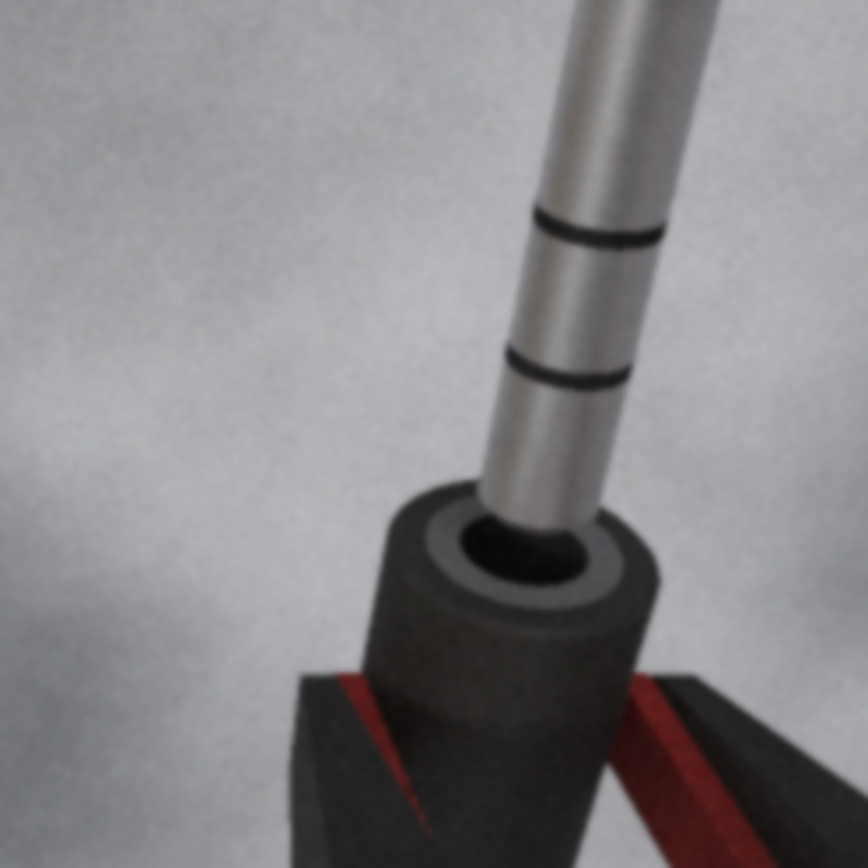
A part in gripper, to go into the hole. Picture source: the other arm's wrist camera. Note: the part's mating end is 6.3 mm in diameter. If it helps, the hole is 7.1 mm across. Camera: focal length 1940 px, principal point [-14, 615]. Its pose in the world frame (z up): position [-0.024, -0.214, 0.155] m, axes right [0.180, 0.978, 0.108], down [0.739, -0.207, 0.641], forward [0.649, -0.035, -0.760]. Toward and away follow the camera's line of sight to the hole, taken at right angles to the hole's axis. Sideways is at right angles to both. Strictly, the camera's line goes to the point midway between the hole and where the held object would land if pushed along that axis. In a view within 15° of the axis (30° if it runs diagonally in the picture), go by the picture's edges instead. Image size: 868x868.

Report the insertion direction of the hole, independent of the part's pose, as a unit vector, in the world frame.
[0.98, -0.21, 0.04]
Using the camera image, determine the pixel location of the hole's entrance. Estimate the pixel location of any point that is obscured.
[523, 549]
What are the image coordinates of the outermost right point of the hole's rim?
[588, 563]
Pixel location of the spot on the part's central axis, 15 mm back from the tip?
[591, 253]
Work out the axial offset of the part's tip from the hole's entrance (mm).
3
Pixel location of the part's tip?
[534, 513]
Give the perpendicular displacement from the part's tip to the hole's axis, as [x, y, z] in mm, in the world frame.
[0.1, 0.5, -1.2]
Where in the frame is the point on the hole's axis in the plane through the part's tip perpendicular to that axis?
[535, 499]
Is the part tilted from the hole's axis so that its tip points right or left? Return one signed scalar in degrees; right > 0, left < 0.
1
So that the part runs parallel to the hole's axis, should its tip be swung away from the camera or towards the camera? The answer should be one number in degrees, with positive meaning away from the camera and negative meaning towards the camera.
3
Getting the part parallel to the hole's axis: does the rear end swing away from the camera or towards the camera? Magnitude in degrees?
3° towards
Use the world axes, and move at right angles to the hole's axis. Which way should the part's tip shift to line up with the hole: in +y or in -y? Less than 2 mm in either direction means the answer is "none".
none
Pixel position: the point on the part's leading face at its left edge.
[493, 505]
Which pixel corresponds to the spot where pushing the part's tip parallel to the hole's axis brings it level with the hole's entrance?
[522, 562]
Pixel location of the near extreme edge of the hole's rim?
[514, 584]
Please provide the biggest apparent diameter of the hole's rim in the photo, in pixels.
132
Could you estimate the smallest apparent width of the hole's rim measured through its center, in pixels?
71
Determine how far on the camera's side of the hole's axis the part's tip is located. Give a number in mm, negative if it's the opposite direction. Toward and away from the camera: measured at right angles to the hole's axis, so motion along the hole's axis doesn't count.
1
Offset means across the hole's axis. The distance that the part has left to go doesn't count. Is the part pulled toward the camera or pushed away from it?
pulled
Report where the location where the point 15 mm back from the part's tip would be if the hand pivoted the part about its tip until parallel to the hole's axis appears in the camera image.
[597, 261]
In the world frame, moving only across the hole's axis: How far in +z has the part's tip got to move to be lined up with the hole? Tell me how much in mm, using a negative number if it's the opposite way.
-1
